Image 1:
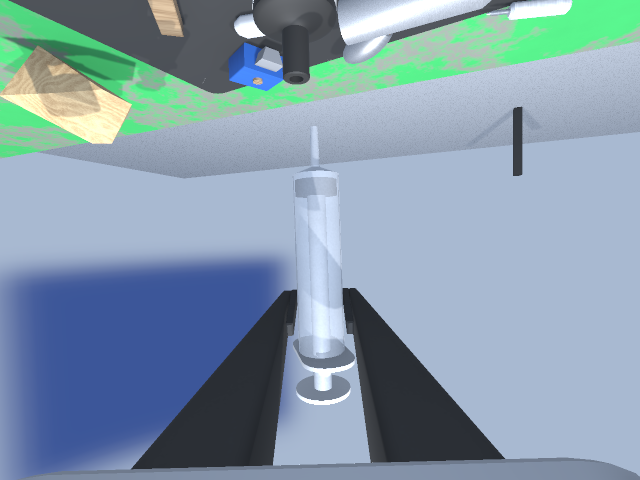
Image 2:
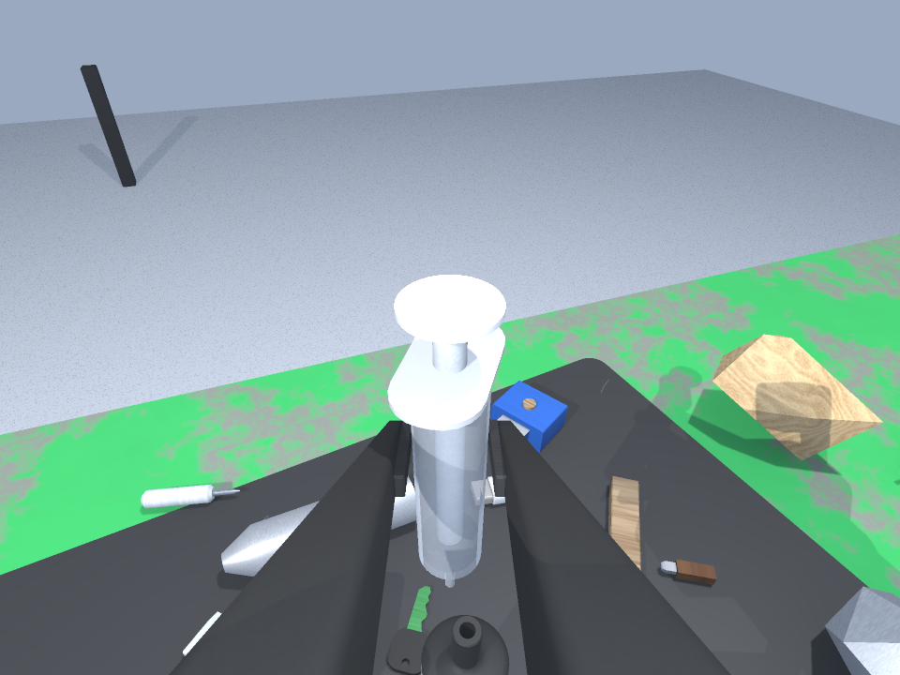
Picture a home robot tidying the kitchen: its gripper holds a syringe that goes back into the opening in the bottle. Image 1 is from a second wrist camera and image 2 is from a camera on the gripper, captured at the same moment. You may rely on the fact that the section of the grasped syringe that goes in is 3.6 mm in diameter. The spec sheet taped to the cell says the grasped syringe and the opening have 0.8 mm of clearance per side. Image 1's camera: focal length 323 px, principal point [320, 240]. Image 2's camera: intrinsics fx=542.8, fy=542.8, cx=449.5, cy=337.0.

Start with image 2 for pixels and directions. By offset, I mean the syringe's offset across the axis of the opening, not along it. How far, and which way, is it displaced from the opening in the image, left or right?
6.2 mm left

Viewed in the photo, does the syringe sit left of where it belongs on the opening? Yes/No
Yes

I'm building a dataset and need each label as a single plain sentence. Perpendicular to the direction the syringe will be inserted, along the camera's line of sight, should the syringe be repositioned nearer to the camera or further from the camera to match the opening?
It should be repositioned nearer to the camera.

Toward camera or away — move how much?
6.8 mm toward the camera.
